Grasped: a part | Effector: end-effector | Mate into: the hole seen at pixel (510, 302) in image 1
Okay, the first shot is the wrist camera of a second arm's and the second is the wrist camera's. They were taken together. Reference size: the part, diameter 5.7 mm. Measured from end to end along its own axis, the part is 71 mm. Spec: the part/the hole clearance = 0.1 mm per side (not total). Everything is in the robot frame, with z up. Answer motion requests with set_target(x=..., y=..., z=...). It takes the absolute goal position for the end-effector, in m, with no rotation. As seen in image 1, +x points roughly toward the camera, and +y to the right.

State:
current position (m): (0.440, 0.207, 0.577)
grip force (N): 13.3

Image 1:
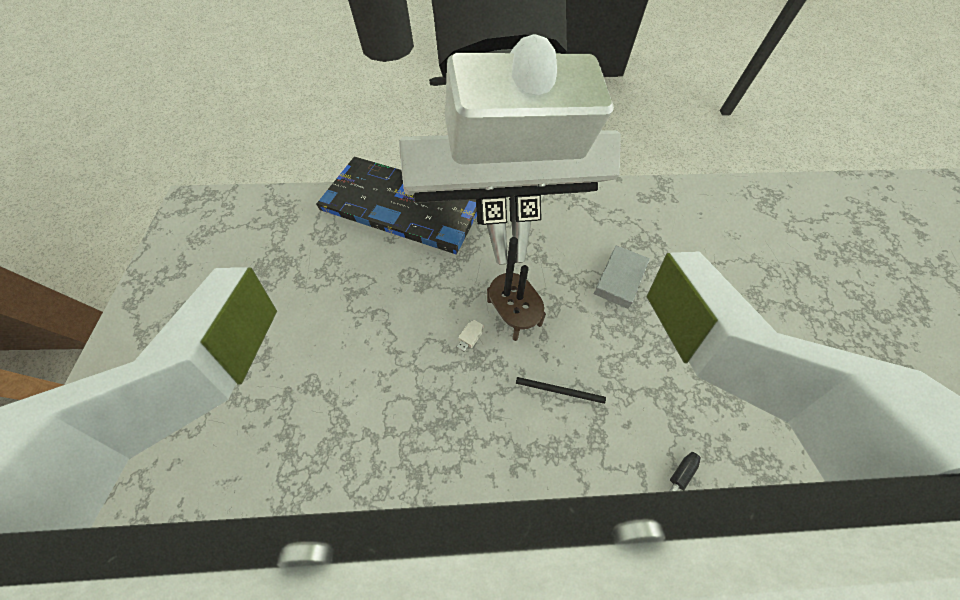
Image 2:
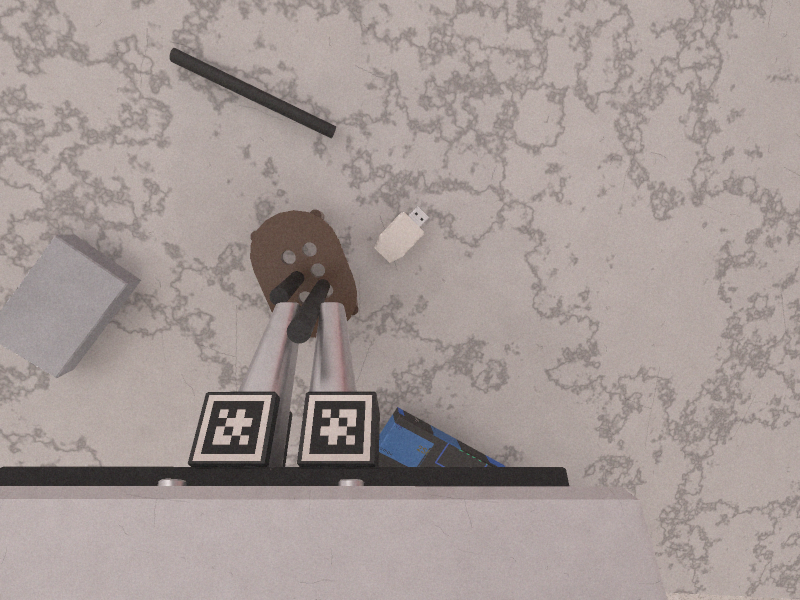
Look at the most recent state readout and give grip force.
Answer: 13.3 N
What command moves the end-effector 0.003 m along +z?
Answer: set_target(x=0.440, y=0.207, z=0.580)
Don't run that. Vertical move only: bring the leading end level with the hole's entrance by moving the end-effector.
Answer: set_target(x=0.440, y=0.207, z=0.572)
